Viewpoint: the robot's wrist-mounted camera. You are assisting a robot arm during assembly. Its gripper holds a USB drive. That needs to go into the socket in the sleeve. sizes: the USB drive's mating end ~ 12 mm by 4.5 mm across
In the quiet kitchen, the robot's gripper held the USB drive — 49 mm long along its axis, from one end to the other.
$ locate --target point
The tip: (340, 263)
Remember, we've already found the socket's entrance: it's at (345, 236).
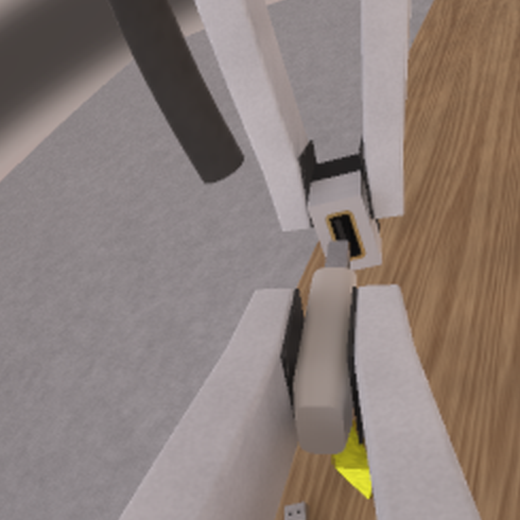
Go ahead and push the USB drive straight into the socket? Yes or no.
No. Swing the USB drive's back end 3 deg right and 2 deg farther from the camera, pivoting on its tip. Twist it 13 deg counterclockwise, as seen from its back end. Move the USB drive 1 mm right and 2 mm farther from the camera. Then push it straight in.
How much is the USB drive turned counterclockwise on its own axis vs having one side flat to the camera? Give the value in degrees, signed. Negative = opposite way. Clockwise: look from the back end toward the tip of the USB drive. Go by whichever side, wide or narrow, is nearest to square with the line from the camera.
9
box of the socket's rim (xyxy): [328, 213, 362, 259]
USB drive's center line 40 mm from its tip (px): (324, 392)
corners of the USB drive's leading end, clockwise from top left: (328, 240), (349, 240), (351, 285), (331, 285)
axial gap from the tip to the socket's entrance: 15 mm
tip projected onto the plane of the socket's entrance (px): (341, 229)
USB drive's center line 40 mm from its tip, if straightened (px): (337, 398)
